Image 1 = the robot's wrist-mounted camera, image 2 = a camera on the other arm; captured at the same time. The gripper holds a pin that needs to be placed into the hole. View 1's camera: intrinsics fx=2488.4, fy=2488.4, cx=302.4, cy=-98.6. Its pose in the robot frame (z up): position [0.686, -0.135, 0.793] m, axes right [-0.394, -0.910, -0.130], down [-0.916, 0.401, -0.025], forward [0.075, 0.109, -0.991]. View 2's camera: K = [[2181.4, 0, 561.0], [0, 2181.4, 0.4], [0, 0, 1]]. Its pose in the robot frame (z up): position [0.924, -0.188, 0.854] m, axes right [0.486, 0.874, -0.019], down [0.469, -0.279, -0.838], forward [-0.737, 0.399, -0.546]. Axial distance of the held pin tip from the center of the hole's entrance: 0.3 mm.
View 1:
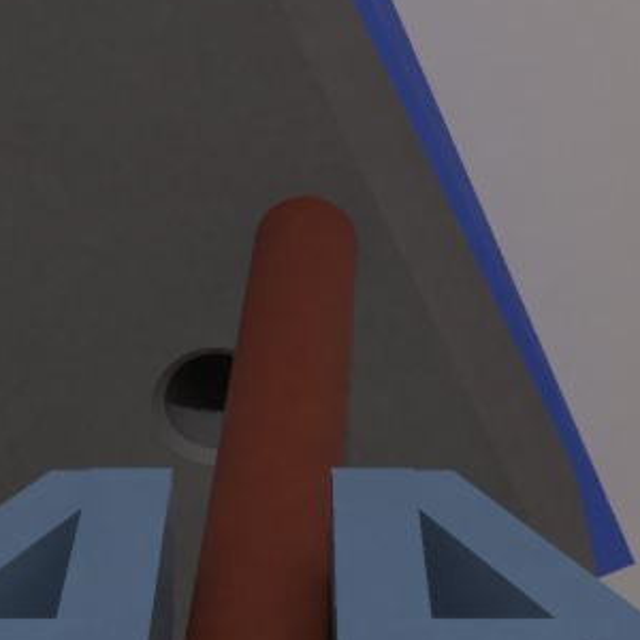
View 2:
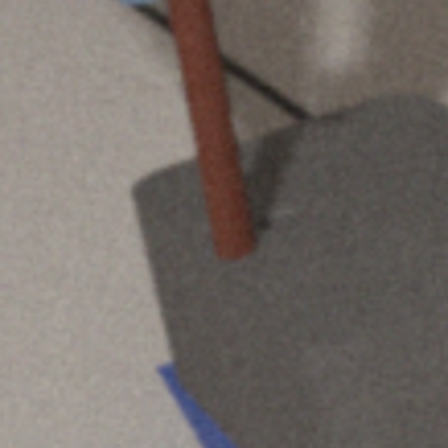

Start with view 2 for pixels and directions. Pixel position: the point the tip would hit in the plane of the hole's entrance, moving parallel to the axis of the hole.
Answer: (236, 252)
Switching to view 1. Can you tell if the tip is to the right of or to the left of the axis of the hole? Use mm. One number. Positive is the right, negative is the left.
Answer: +5.0
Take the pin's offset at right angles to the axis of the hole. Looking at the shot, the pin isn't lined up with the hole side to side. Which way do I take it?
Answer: Left
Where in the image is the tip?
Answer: (306, 245)
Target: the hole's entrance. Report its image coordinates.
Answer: (216, 406)
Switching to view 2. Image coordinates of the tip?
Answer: (236, 250)
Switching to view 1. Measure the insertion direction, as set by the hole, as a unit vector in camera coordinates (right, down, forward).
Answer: [0.00, -0.26, 0.96]
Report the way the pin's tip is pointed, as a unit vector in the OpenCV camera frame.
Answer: [0.04, -0.23, 0.97]
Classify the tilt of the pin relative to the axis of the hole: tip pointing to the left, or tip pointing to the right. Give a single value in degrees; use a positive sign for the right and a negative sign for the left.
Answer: +3
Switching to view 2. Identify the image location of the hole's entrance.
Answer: (277, 218)
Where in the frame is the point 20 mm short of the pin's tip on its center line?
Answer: (212, 126)
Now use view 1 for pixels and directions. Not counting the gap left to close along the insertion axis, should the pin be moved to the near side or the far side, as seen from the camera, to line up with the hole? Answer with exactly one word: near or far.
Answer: far
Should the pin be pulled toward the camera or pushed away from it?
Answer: pushed
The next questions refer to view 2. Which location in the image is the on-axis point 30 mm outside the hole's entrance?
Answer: (236, 35)
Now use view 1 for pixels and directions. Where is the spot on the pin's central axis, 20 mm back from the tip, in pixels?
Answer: (289, 387)
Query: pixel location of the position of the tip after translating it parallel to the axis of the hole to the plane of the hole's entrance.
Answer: (306, 243)
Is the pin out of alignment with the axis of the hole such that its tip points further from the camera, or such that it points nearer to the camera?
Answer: further
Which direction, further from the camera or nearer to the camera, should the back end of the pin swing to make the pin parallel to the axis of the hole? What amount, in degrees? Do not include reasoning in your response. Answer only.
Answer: 2° further
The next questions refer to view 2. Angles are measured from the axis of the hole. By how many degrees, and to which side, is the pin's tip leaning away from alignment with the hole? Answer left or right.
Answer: 2 degrees, left
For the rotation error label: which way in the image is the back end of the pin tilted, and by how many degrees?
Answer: Right, 2°
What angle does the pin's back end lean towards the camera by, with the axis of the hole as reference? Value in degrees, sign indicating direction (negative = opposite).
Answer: +2
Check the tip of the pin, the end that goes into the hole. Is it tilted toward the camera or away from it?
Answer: Away from it
